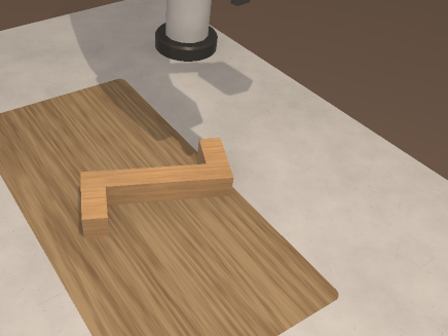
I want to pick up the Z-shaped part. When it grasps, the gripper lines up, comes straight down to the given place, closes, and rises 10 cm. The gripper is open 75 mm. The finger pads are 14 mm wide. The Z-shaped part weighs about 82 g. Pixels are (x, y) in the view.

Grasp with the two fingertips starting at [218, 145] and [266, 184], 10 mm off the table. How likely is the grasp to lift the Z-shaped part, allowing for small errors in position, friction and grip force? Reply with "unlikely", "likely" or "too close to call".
unlikely
